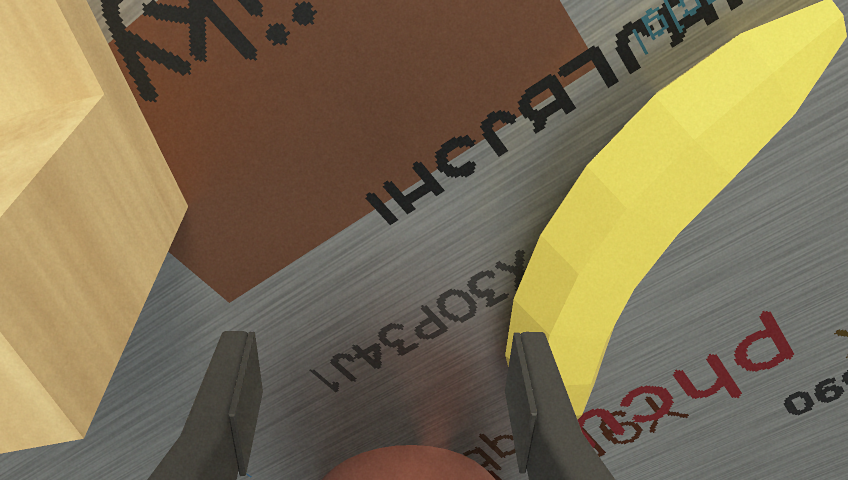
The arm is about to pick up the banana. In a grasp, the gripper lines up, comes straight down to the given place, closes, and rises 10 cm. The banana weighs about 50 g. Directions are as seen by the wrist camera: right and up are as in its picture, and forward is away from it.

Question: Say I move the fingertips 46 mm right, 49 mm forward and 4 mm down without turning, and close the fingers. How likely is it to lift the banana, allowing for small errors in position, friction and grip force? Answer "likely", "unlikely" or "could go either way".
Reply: likely

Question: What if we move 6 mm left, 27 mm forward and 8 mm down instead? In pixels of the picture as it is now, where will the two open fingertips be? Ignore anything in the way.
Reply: (259, 377) and (469, 377)

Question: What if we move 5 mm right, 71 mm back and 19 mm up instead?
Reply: (131, 291) and (642, 294)

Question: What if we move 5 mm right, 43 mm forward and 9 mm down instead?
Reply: (319, 368) and (508, 368)

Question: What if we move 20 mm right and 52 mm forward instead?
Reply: (378, 328) and (558, 329)

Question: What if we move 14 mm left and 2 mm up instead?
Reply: (186, 353) and (437, 353)
